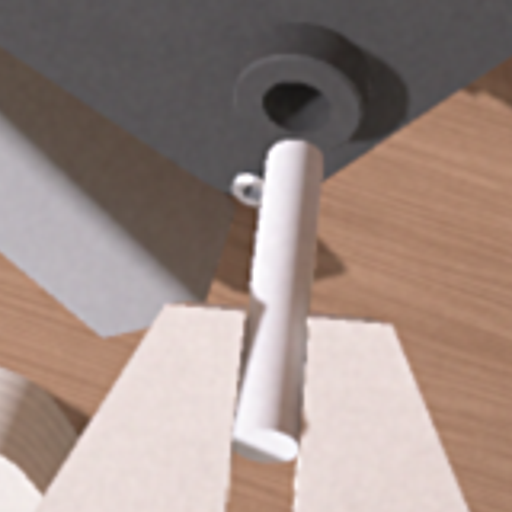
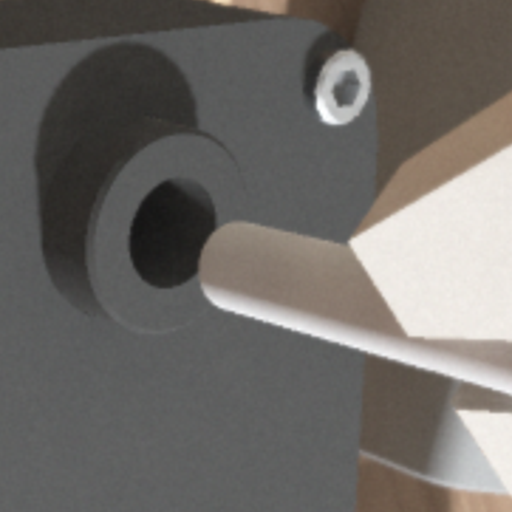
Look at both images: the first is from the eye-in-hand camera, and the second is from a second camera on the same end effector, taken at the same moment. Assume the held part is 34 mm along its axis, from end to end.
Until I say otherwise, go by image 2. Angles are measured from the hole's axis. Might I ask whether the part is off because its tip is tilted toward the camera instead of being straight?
No

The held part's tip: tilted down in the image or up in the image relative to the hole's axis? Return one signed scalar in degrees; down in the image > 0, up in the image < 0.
2

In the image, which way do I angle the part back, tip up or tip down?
Tip up

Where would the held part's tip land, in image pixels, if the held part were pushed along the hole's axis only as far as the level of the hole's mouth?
(143, 234)

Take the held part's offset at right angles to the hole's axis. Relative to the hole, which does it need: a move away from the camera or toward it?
away

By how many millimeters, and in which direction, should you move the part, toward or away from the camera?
2.6 mm away from the camera

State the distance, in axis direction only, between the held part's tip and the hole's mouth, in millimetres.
9.4 mm

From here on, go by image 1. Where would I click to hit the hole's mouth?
(296, 107)

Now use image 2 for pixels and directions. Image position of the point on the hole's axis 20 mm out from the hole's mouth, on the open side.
(383, 301)

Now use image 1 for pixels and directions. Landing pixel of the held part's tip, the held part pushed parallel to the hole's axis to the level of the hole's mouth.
(314, 97)

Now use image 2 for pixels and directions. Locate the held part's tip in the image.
(235, 265)

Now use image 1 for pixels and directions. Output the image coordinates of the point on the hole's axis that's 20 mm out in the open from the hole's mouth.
(255, 248)

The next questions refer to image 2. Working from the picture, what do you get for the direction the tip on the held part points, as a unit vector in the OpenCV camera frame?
[-0.52, -0.18, 0.84]

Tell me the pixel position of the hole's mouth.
(173, 233)

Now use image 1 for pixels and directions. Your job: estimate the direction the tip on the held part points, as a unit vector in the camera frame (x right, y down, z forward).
[0.14, -0.79, 0.59]

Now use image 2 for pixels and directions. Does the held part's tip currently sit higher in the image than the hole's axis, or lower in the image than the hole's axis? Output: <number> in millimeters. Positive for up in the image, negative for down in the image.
-0.8

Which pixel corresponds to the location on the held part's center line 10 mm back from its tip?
(332, 291)

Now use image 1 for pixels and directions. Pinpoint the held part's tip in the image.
(296, 160)

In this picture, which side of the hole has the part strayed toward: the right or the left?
It has strayed toward the right.

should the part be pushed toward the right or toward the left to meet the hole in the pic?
toward the left
